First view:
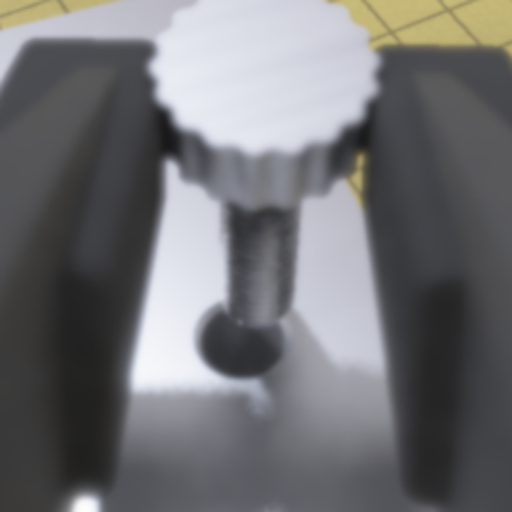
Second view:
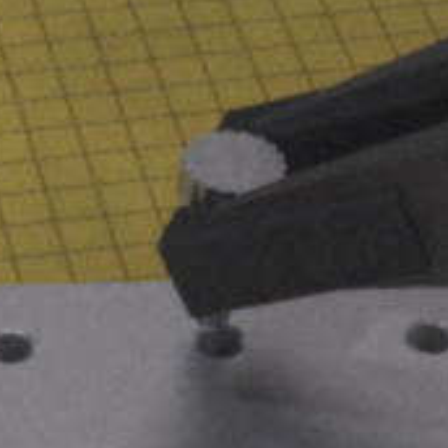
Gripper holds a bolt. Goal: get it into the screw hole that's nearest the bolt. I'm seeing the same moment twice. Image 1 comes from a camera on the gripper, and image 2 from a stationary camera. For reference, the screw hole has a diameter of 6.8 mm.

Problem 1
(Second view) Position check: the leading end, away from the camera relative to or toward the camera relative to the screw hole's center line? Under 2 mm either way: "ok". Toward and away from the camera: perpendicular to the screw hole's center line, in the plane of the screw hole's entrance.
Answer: ok
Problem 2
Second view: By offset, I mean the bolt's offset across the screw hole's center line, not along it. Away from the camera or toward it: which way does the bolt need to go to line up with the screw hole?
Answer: toward
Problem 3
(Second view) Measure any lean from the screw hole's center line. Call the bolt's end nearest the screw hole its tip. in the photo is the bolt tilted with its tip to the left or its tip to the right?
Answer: left
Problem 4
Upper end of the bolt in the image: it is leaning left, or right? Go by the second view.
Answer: right
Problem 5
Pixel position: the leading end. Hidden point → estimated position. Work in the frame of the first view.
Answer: [257, 296]
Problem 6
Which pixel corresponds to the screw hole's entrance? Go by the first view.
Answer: [242, 337]
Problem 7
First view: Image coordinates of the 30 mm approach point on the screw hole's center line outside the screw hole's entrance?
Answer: [242, 72]
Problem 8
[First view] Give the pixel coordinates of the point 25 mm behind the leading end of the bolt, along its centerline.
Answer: [264, 90]
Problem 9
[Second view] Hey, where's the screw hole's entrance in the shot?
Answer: [219, 340]
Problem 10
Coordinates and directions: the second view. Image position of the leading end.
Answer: [208, 319]
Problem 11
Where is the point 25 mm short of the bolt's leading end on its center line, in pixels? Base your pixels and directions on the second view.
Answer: [231, 177]
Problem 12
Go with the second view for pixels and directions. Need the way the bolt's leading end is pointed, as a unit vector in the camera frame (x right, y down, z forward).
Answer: [-0.03, 0.67, 0.74]
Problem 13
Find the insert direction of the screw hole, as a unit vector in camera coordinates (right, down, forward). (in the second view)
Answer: [0.02, 0.68, 0.73]
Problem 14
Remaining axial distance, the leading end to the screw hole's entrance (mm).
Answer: 3 mm
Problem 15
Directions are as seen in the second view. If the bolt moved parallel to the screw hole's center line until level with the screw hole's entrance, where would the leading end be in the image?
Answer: [207, 333]
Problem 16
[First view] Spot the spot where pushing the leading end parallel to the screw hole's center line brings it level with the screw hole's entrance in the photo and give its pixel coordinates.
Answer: [257, 315]
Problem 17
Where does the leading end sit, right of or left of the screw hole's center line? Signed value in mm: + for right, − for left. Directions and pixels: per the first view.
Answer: +1
